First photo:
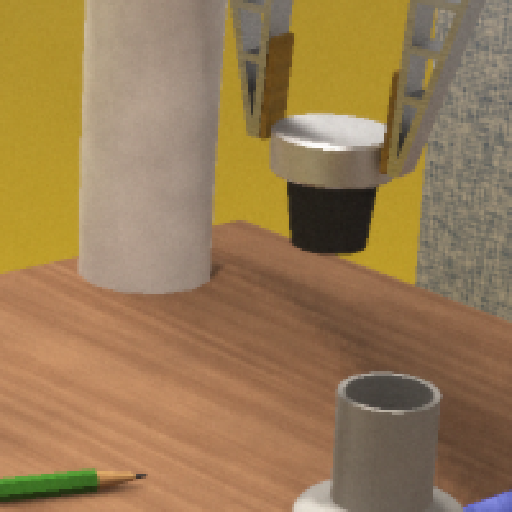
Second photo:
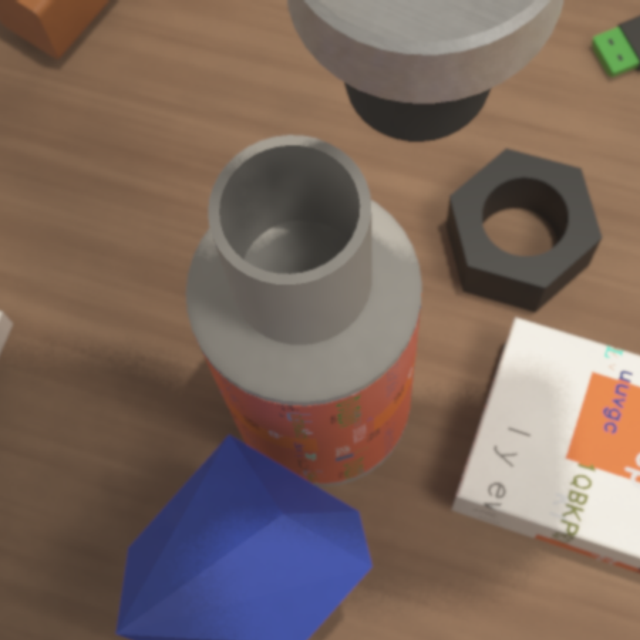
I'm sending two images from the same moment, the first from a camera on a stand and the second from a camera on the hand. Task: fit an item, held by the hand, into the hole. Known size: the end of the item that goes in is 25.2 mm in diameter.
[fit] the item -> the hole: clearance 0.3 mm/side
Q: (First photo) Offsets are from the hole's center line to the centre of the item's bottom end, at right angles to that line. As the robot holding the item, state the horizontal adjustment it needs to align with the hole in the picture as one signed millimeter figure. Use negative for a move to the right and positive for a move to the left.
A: -20 mm

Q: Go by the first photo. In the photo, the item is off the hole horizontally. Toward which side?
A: The left side

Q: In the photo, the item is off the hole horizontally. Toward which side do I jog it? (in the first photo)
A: The right side

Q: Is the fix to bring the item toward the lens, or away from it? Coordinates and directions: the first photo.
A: Toward the lens, 9 mm.

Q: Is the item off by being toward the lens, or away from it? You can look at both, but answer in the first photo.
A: Away from the lens, 9 mm.

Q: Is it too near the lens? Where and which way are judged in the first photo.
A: No
